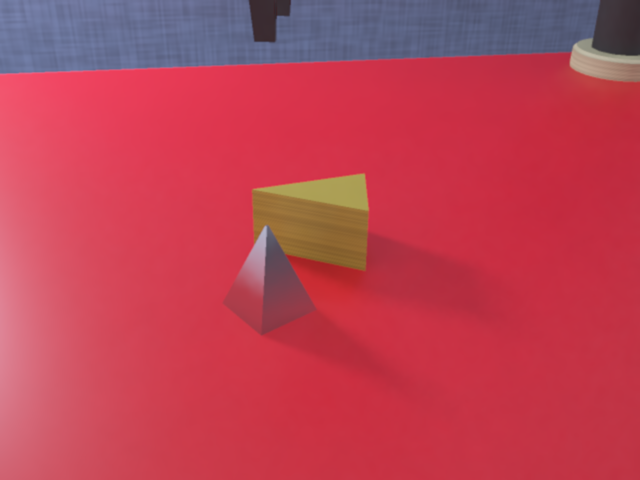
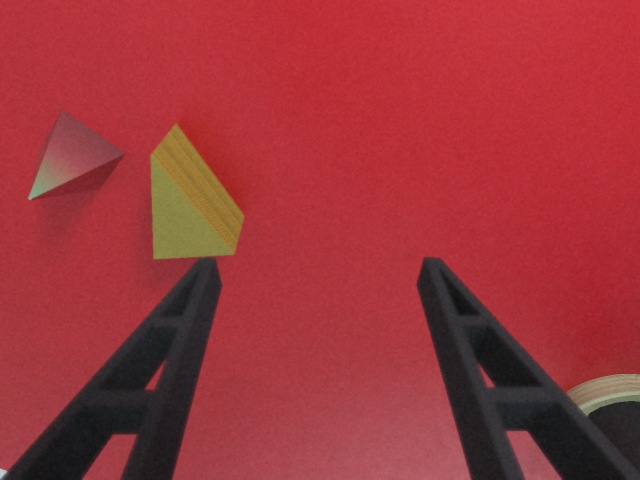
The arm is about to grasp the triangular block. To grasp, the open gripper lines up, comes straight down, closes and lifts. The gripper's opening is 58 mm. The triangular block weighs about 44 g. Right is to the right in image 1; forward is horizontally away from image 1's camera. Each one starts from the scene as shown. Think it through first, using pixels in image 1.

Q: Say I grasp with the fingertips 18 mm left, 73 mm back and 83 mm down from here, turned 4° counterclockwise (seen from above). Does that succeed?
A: Open fingertips: (229, 241) and (240, 191)
Their height above the table: 21 mm
Way in: clear.
Between the pads: nothing. They close 4 mm to the side of it.
Answer: No.

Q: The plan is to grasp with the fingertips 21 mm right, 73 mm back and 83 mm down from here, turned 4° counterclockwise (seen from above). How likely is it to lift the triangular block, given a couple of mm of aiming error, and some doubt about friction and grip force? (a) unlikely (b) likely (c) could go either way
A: Open fingertips: (306, 242) and (308, 191)
Their height above the table: 21 mm
Way in: clear.
The fingers overlap it by 15 mm from their tips.
Width at the pads: 26 mm
Once gripped, the pads press on it about 20° from head-on.
Weight: about 44 g
Center of mass: (327, 220), 11 mm horizontally from the middle of where it's gripped
The pads can hold that.
Answer: b

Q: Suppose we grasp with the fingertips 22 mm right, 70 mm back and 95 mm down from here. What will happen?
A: Open fingertips: (304, 259) and (314, 208)
Their height above the table: 9 mm
Way in: clear.
The fingers overlap it by 27 mm from their tips.
Width at the pads: 26 mm
Once gripped, the pads press on it about 20° from head-on.
Weight: about 44 g
Center of mass: (327, 220), 10 mm horizontally from the middle of where it's gripped
The pads can hold that.
Answer: It's held firmly, and lifts cleanly.

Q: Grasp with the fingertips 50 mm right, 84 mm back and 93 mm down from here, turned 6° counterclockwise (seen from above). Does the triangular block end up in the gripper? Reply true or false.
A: Open fingertips: (358, 217) and (365, 272)
Their height above the table: 10 mm
Way in: a finger hits the triangular block at (364, 173).
Answer: false

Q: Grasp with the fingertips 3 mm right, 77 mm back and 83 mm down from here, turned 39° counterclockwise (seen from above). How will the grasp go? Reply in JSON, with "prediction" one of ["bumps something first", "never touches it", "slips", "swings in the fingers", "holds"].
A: Open fingertips: (248, 198) and (304, 241)
Their height above the table: 21 mm
Way in: clear.
The fingers overlap it by 15 mm from their tips.
Width at the pads: 18 mm
Once gripped, the pads press on it about 20° from head-on.
Weight: about 44 g
Center of mass: (327, 220), 30 mm horizontally from the middle of where it's gripped
The pads can hold that.
Answer: {"prediction": "holds"}
